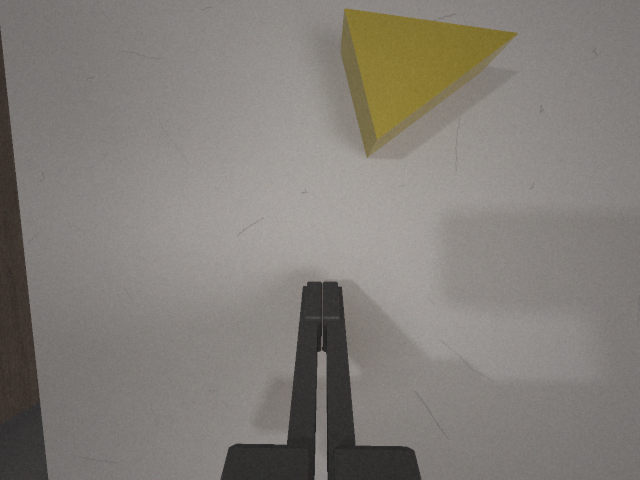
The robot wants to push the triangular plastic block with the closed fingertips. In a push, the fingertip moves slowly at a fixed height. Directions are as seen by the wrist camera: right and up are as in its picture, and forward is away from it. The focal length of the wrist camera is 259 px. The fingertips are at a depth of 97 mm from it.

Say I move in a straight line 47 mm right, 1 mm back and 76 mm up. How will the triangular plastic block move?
It slides, and turns counterclockwise by about 15° (seen from above).
